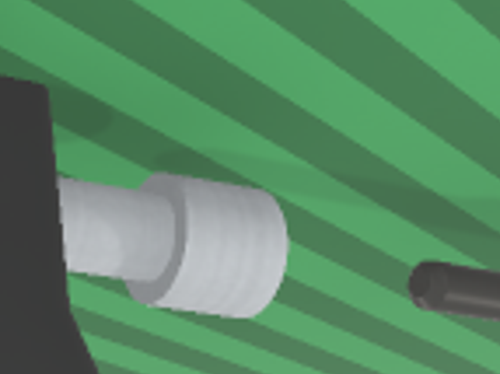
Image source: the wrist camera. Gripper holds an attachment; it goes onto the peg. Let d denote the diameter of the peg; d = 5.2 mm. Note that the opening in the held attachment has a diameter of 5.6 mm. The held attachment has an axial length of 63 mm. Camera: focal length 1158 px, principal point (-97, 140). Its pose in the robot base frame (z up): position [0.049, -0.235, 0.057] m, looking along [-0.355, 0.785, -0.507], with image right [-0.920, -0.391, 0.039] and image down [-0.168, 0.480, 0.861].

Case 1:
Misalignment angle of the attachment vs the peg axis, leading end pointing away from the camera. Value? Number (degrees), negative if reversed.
-5
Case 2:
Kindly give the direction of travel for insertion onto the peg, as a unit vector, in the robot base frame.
[-1.00, 0.00, 0.00]
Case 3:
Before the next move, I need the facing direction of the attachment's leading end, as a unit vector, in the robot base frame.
[-1.00, -0.08, 0.04]
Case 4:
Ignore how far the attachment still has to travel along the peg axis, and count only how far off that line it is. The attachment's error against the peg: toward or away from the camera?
Toward
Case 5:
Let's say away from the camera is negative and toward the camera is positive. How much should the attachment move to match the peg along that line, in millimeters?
-1.3 mm
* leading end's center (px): (250, 253)
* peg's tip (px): (418, 283)
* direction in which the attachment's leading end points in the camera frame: [0.95, 0.17, 0.27]
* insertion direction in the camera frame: [0.92, 0.17, 0.35]
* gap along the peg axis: 0.0220 m
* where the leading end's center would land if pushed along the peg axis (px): (429, 282)
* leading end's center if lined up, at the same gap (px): (241, 254)
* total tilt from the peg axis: 5°
